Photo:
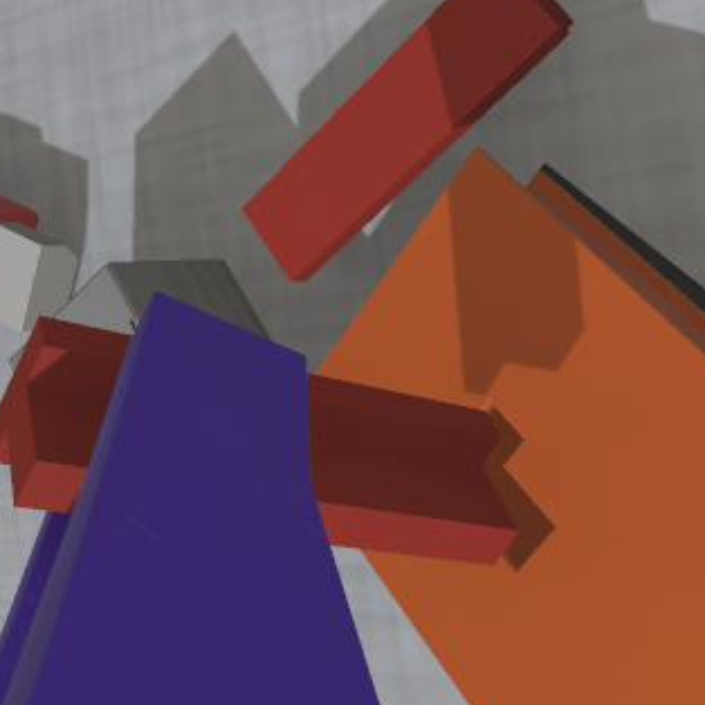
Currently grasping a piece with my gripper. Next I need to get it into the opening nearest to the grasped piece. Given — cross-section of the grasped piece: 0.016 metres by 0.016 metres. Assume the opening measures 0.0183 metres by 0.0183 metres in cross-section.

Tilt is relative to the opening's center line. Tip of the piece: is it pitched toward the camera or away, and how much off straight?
Toward, 15°

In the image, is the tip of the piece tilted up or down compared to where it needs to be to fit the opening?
down

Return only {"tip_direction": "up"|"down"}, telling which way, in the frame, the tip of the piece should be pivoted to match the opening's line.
{"tip_direction": "up"}

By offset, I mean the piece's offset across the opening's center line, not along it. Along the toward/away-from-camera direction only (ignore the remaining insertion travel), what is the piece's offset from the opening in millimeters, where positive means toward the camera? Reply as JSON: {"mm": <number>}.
{"mm": 5.5}
